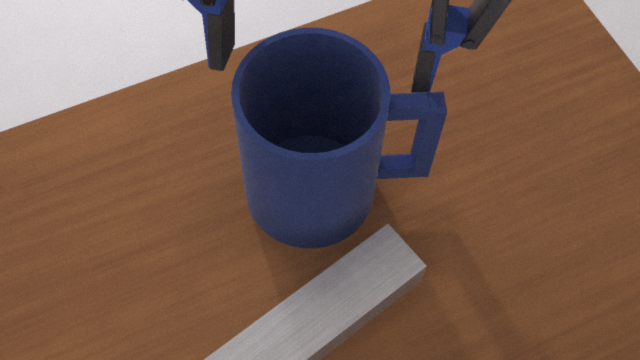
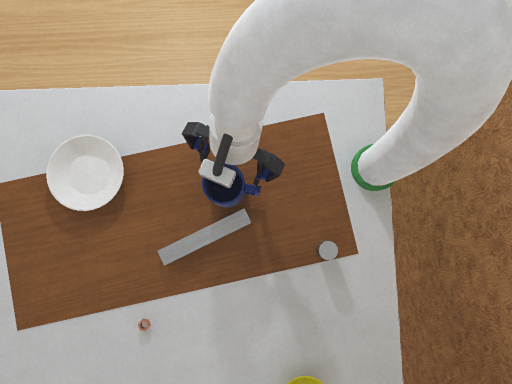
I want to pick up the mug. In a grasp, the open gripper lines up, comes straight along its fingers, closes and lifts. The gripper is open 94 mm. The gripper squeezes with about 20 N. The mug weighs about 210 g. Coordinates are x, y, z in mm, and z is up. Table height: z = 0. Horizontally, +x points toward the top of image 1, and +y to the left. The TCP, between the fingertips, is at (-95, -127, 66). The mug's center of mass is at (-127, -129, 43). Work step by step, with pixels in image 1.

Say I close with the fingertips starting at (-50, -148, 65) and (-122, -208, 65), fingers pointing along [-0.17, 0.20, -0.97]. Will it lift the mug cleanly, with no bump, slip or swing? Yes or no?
Open fingertips: (358, 4) and (484, 119)
Their height above the table: 65 mm
Way in: clear.
Between the pads: nothing. They close 6 mm to the side of it.
Answer: No
